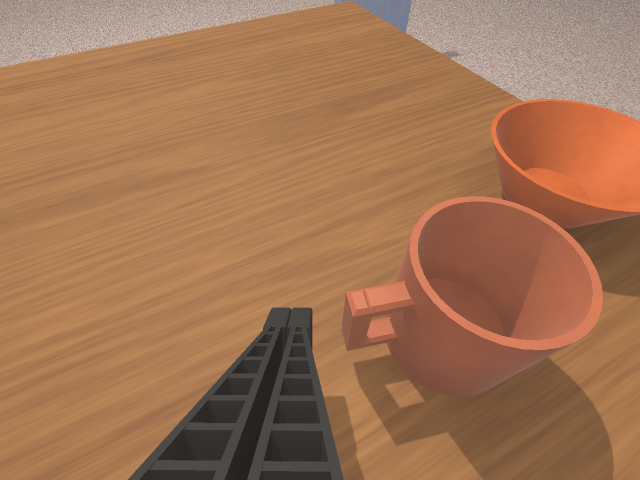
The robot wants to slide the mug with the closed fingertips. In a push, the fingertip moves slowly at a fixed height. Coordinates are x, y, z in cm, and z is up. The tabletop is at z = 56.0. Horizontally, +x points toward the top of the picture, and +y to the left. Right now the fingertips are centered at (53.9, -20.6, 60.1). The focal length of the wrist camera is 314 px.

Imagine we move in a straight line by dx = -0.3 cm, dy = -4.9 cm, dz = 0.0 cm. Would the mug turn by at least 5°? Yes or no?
Yes
